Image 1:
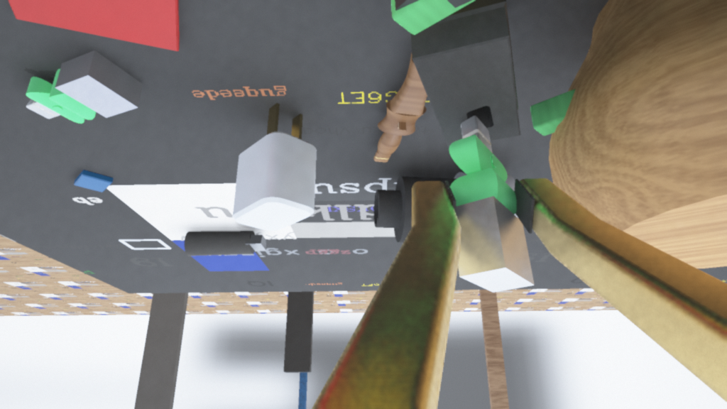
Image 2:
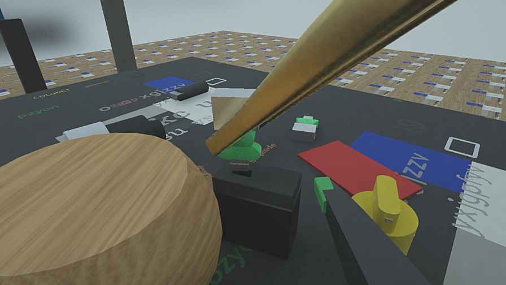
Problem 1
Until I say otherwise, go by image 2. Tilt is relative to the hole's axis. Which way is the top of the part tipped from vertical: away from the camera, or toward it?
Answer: toward
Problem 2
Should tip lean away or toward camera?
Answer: toward
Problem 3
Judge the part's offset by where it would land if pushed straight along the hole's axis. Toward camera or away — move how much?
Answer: 3 mm toward the camera.
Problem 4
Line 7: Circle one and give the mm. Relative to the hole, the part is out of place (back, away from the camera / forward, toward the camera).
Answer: Back, away from the camera, 3 mm
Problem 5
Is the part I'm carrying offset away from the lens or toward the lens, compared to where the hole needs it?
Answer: It's offset away from the lens.
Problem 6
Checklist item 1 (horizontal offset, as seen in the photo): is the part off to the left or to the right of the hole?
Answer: Left
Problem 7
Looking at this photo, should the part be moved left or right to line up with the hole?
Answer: It should be moved right.
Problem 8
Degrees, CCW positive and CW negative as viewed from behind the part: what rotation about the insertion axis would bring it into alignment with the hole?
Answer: -14°
